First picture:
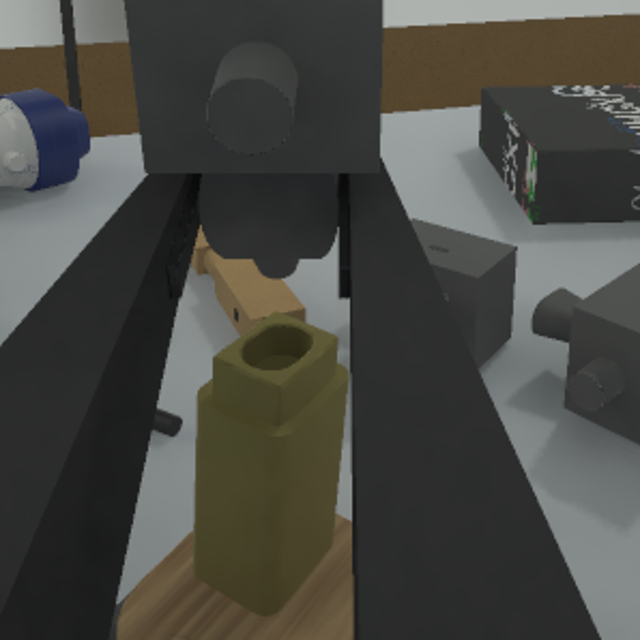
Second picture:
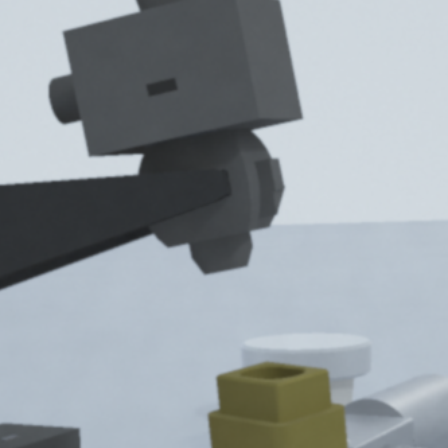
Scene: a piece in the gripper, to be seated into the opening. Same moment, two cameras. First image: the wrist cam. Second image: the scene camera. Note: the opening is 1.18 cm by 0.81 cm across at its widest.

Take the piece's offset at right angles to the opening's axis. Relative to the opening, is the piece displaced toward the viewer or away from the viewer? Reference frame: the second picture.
Away from the viewer

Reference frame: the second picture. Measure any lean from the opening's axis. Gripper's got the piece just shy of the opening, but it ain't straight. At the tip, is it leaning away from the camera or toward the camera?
Toward

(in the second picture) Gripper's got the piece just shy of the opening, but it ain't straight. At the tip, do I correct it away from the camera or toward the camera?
Away

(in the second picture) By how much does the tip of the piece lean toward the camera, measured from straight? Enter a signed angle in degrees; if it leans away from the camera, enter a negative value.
7°

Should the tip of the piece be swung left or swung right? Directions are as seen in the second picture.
It should be swung left.

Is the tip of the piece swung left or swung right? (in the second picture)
It's swung right.

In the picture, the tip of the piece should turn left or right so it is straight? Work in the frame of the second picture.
left

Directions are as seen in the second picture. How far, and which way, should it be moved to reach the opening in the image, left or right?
5.7 mm right

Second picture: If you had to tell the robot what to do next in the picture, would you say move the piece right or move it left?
I'd say move it right.
